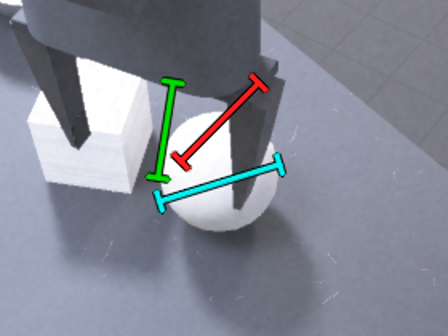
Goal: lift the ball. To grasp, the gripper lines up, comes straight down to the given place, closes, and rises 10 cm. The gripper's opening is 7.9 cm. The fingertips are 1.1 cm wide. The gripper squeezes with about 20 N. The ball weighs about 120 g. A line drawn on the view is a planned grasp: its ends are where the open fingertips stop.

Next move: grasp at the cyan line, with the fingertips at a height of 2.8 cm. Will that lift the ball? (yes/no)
yes
